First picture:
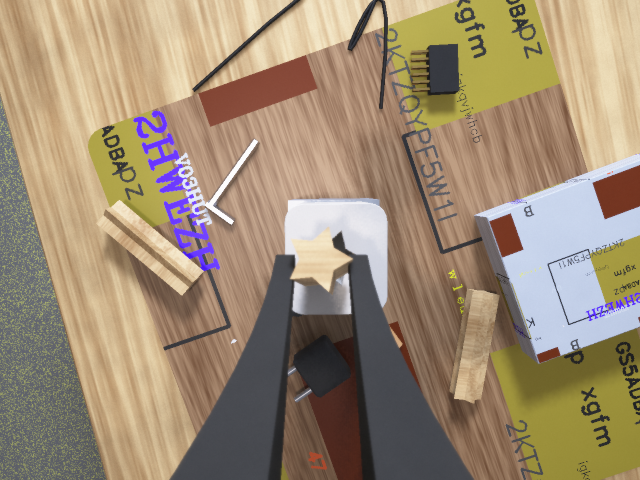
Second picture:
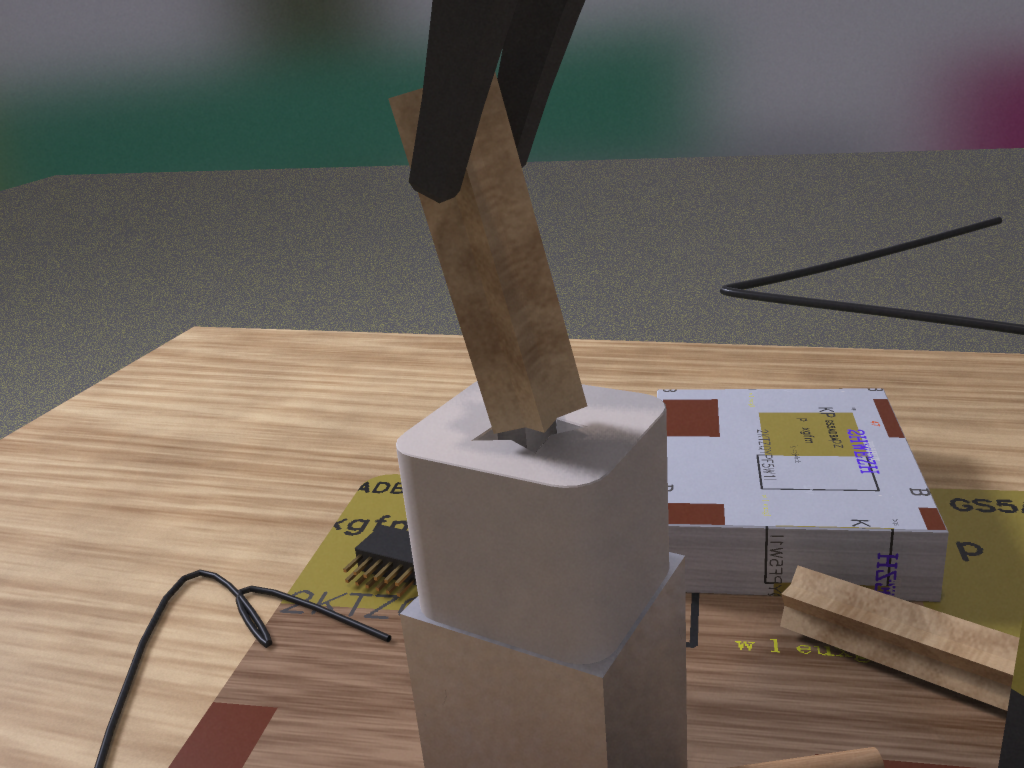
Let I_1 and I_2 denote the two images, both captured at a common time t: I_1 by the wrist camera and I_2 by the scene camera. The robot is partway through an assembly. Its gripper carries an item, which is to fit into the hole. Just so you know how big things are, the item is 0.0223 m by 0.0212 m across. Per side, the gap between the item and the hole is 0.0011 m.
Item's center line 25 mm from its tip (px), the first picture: (323, 268)
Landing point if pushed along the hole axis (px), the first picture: (325, 270)
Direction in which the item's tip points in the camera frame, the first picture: [0.04, 0.13, 0.99]
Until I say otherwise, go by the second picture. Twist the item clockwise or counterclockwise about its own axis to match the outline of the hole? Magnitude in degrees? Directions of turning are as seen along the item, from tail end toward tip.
1° counterclockwise
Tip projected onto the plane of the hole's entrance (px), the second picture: (540, 436)
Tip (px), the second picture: (539, 414)
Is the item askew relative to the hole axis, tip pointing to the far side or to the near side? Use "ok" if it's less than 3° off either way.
Near side
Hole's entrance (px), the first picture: (332, 258)
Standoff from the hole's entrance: 5.5 mm
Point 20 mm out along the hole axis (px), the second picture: (520, 348)
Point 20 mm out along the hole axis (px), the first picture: (333, 264)
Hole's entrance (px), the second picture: (527, 425)
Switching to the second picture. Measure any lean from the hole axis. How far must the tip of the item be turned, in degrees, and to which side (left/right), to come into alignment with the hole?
11 degrees, left
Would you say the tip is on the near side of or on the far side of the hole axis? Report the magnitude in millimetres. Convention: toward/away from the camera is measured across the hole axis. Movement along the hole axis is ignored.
6.3 mm to the near side
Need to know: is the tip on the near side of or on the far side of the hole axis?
Near side
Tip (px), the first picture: (325, 271)
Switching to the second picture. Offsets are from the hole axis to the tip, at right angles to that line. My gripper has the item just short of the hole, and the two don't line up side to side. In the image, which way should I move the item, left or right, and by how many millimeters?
Left, 2.9 mm
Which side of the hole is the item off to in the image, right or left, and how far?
Right, 2.9 mm
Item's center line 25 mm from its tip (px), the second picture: (509, 314)
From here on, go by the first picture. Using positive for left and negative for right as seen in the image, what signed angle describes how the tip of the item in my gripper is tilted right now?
-2°
